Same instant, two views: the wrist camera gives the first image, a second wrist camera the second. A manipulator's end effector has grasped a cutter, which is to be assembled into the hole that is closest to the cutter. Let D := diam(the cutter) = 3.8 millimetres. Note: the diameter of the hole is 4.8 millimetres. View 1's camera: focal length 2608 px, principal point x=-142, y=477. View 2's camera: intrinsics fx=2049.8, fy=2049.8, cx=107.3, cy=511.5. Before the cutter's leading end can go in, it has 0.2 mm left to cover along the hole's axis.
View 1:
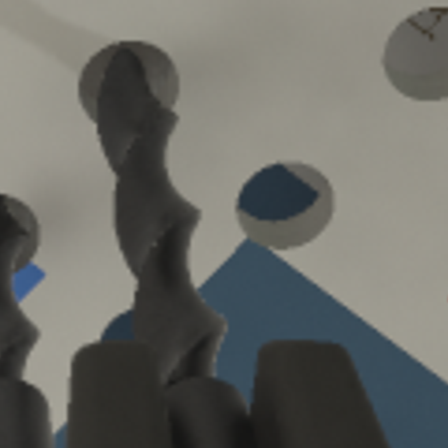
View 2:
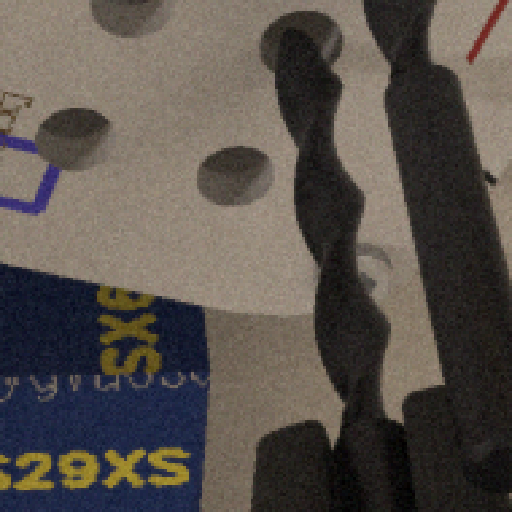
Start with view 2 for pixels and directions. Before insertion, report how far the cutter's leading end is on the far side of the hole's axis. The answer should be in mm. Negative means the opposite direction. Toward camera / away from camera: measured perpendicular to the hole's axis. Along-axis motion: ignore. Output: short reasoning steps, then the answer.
View 2: leading end at x=302, y=50, hole at x=301, y=45
View 1: leading end at x=129, y=83, hole at x=128, y=87
Let g be the gap along the axis, d the offset away from view 2's camera, and s the offset to the right in view 2
s ≈ 0.0 mm
In view 2 it looks 0.3 mm out along the axis: 0.62 g + 0.78 d = 0.3
In view 1 it looks -0.2 mm out along the axis: 0.43 g - 0.84 d - 0.32 s = -0.2
Solving: g = 0.1 mm, d = 0.3 mm
=> 0.3
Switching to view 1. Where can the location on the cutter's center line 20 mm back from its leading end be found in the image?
x=172, y=289
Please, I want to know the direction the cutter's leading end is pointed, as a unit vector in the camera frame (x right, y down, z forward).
[0.00, -0.55, 0.84]
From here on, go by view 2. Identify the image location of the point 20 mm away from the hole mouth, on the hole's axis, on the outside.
x=345, y=291
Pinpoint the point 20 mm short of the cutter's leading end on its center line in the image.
x=346, y=297
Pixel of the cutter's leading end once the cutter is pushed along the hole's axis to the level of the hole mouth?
x=302, y=49
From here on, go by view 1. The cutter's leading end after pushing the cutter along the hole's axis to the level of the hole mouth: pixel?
x=129, y=81
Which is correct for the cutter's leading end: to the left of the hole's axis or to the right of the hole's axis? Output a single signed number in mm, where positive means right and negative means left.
0.1
